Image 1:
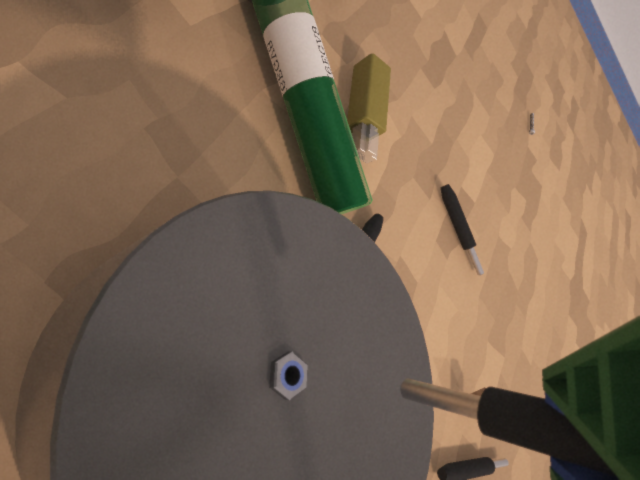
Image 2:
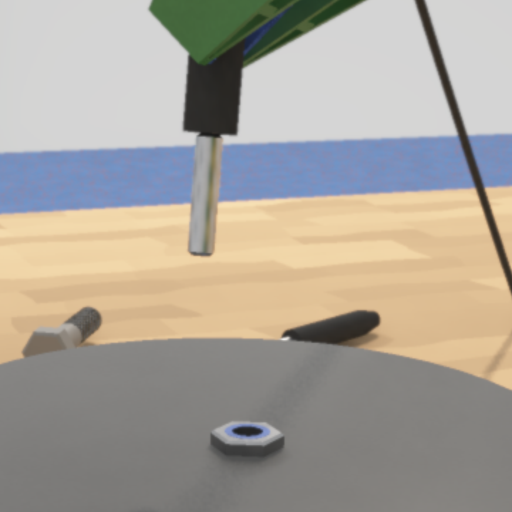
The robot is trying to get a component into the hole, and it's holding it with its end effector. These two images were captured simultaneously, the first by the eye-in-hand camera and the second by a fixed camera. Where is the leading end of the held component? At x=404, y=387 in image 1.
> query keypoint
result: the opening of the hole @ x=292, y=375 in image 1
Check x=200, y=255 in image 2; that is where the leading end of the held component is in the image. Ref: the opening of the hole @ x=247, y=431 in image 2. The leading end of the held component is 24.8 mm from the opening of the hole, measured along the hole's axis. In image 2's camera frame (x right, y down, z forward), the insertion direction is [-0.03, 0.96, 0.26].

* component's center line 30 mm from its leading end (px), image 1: x=565, y=431
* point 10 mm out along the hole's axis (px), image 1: x=319, y=376
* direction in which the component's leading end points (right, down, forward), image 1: [-0.66, 0.04, 0.75]
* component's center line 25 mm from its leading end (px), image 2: x=213, y=85
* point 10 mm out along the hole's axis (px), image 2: x=249, y=366
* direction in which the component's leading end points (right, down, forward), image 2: [-0.08, 0.99, 0.10]
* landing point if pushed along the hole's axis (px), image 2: x=197, y=415
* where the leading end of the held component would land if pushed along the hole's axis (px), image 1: x=325, y=383
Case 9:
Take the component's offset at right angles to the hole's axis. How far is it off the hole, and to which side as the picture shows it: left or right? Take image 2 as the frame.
7 mm to the left
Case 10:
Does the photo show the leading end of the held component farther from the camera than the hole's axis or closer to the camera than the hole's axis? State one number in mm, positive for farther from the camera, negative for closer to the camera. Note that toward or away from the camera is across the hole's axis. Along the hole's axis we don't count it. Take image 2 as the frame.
+7
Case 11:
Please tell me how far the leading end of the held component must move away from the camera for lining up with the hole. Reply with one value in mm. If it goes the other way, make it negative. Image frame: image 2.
-7
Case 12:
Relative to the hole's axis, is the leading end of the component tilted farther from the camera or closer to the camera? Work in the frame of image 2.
closer
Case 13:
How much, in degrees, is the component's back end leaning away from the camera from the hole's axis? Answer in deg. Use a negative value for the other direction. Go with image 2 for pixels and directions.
+9
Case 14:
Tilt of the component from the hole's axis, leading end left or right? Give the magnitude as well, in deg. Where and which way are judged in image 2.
left, 3 degrees
